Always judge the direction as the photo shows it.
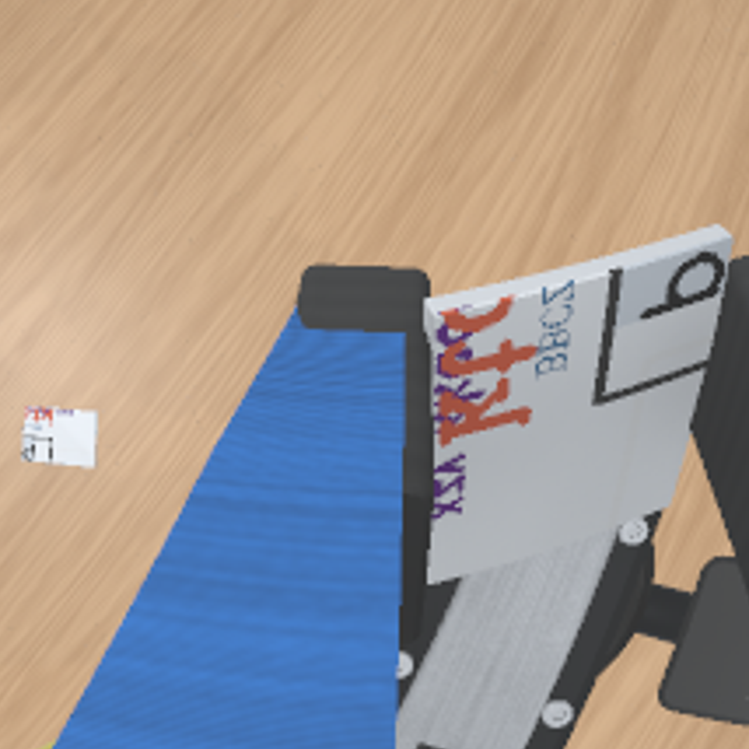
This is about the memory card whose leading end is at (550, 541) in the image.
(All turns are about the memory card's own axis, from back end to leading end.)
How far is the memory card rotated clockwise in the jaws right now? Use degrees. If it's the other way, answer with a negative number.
-18

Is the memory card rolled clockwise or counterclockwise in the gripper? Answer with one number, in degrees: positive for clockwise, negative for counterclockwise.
-18

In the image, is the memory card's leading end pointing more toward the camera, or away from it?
away
